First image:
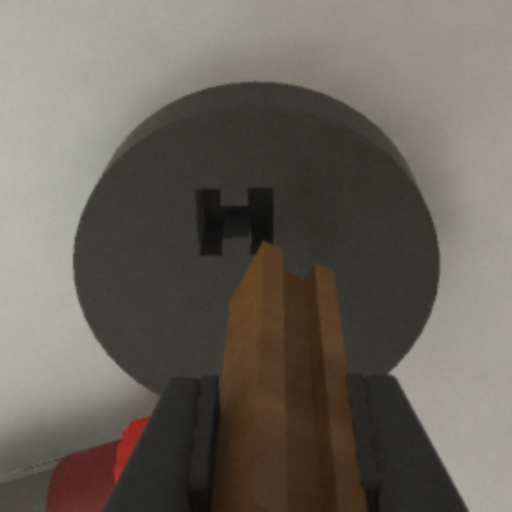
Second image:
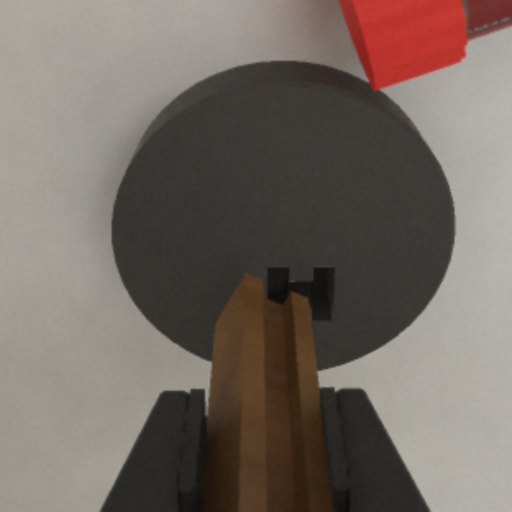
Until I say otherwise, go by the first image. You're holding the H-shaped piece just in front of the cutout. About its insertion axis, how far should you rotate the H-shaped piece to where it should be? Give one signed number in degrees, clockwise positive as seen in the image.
-27°
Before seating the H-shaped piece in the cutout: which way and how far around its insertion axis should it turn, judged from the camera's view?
counterclockwise 27°
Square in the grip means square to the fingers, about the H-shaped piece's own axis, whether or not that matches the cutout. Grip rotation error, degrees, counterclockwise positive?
-27°
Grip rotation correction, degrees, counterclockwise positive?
+27°
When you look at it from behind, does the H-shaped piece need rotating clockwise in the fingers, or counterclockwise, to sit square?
counterclockwise
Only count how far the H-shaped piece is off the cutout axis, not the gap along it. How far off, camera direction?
4.8 mm too far from the camera.
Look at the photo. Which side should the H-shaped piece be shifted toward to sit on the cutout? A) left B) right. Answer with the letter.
A
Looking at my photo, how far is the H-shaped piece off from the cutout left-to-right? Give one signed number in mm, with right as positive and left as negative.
+8.2 mm
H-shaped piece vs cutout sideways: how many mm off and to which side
8.2 mm, right
